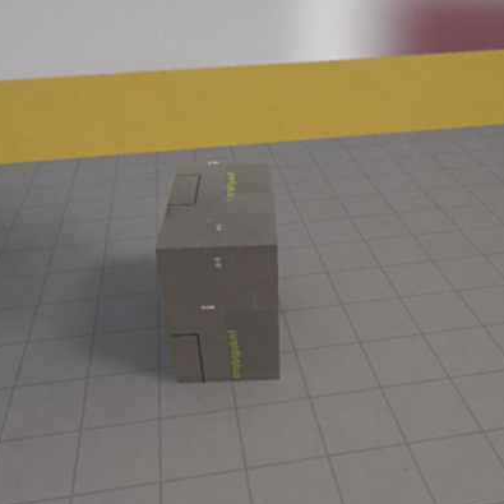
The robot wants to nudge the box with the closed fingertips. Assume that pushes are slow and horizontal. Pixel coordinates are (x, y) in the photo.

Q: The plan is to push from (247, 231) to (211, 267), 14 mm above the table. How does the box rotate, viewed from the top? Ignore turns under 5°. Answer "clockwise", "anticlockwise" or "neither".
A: anticlockwise
